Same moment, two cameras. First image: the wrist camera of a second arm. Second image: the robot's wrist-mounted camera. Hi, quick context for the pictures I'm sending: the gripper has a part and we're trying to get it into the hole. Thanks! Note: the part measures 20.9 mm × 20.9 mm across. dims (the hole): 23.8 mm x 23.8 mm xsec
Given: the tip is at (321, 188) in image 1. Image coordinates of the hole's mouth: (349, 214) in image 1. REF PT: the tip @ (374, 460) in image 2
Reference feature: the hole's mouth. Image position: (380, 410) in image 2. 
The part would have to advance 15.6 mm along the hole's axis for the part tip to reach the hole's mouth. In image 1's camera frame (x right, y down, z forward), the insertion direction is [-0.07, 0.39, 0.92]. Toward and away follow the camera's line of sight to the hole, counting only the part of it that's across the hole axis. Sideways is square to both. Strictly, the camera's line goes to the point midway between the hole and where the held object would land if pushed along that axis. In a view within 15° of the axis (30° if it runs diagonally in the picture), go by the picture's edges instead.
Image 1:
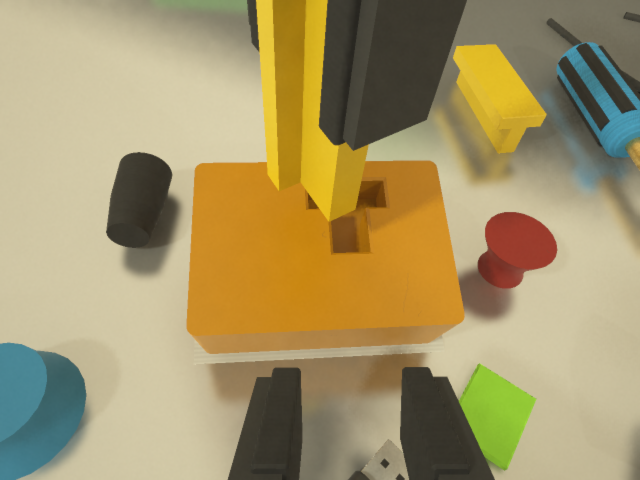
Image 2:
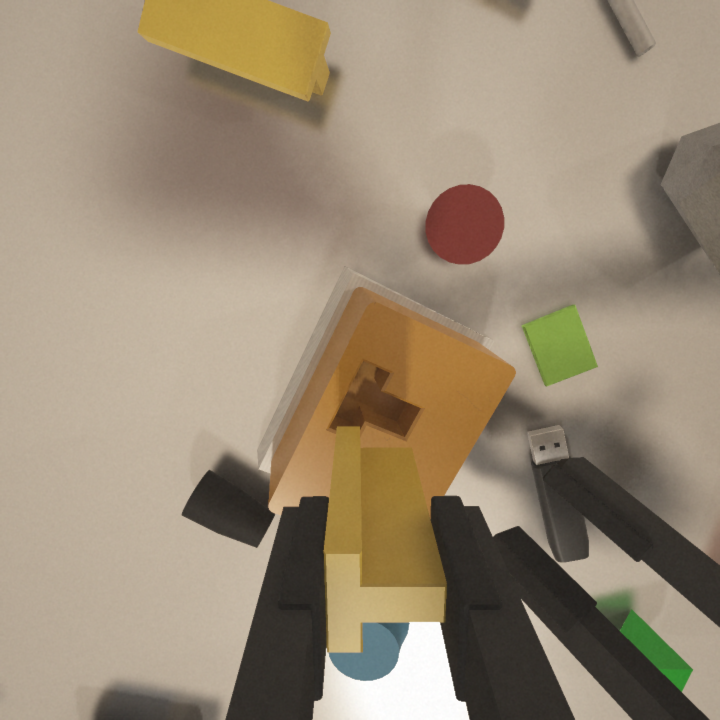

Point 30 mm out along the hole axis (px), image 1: (365, 158)
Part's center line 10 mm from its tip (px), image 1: (323, 162)
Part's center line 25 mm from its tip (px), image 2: (378, 507)
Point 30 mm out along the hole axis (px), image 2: (402, 457)
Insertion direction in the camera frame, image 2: [-0.12, -0.30, 0.95]
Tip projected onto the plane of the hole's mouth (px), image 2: (366, 435)
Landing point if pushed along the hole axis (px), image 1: (317, 214)

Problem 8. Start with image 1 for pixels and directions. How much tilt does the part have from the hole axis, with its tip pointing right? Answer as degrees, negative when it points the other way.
2.9

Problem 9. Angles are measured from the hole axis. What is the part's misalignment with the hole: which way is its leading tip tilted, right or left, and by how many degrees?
Right, 2.9 degrees

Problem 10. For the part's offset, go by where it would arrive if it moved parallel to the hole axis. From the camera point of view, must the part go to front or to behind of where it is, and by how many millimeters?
To behind, 2.3 mm

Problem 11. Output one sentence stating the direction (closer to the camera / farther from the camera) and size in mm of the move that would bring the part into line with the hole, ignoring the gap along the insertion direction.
Move it 2.3 mm farther from the camera.

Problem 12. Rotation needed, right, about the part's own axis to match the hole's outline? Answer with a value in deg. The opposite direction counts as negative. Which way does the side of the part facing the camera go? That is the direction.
-26.8

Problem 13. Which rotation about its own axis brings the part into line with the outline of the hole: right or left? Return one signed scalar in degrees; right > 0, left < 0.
-26.8

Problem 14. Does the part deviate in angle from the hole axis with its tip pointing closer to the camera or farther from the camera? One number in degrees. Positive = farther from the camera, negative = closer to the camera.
-8.0

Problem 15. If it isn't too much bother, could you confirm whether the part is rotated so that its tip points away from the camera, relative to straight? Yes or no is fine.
No

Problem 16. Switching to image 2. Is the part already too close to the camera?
No

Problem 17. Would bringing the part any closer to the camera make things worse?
No
